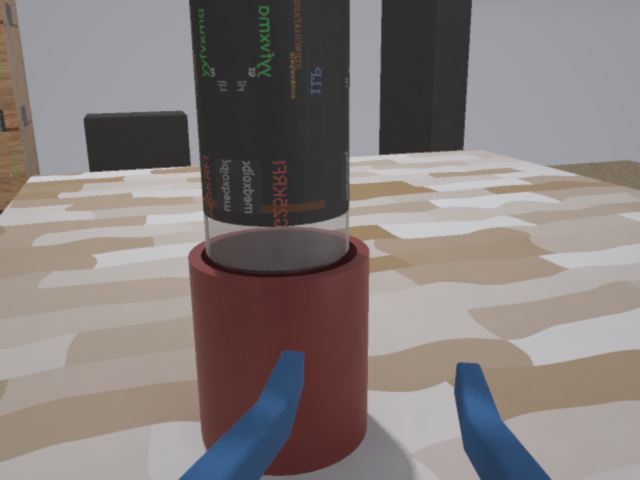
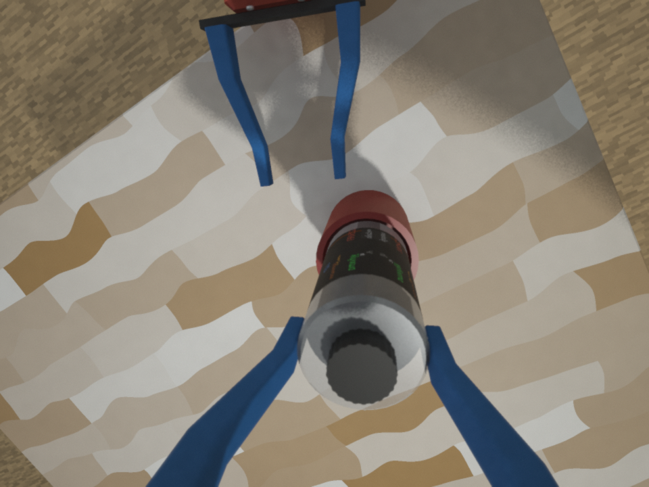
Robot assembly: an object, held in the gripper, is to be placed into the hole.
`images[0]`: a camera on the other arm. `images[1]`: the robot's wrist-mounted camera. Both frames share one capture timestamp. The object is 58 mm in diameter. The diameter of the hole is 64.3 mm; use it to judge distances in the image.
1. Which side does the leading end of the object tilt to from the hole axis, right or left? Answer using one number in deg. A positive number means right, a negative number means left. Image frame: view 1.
0
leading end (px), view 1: (278, 251)
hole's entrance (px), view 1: (279, 250)
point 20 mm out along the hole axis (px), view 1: (278, 203)
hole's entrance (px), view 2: (366, 261)
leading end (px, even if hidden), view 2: (366, 259)
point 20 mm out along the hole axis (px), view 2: (366, 271)
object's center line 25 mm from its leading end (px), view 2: (366, 272)
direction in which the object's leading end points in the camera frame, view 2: [0.11, -0.31, 0.94]
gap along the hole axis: 0 mm
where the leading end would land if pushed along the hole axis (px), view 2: (366, 259)
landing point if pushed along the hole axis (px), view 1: (278, 251)

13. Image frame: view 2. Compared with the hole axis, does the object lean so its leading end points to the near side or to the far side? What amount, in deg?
0°
